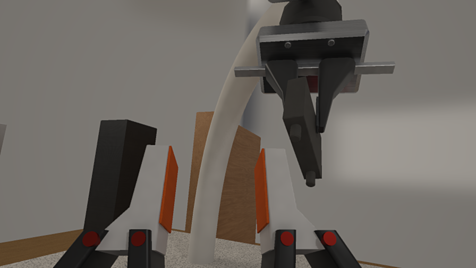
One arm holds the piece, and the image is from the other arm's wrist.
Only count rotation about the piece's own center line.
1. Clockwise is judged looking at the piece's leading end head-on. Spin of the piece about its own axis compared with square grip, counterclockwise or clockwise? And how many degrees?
counterclockwise, 13 deg
